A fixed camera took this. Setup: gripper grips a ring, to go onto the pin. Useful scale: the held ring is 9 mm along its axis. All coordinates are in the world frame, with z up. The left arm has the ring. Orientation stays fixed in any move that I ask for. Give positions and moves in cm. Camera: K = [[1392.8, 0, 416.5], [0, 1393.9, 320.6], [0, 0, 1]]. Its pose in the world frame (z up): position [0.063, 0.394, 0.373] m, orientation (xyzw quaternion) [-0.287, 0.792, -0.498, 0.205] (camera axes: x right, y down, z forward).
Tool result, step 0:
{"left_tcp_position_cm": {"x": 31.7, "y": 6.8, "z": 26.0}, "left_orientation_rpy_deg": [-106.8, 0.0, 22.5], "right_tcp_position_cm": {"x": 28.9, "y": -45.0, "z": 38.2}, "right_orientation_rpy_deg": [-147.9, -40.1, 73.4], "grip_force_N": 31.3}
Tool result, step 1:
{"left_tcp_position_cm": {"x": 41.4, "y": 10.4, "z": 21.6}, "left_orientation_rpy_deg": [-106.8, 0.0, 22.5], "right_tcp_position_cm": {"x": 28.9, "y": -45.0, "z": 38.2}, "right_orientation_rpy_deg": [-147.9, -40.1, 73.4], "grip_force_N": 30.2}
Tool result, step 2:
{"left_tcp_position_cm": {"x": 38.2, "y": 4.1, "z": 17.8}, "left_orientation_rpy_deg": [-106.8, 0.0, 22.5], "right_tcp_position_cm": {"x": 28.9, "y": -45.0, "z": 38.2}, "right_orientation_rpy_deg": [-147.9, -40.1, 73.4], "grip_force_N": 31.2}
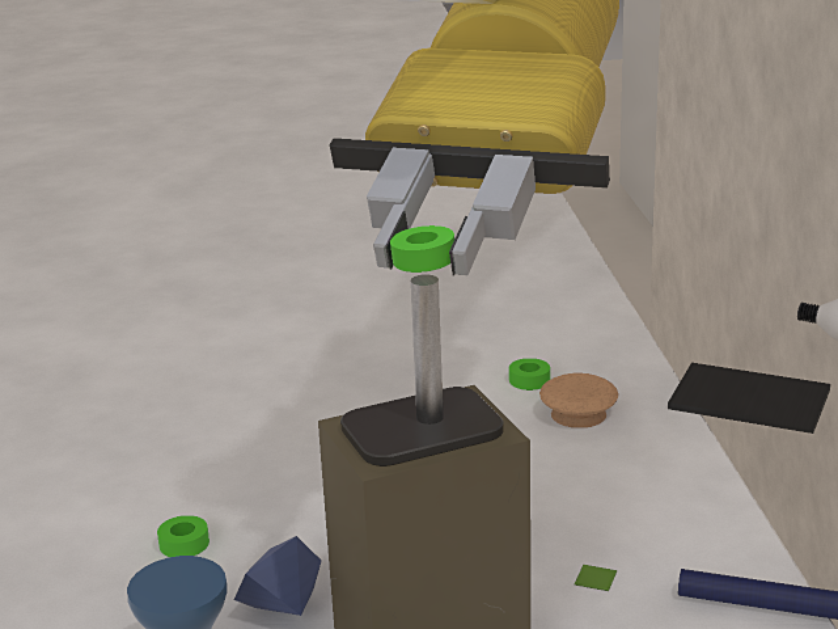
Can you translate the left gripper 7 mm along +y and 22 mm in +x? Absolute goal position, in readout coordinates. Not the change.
{"x": 40.4, "y": 4.8, "z": 17.8}

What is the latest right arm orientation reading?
[-147.9, -40.1, 73.4]
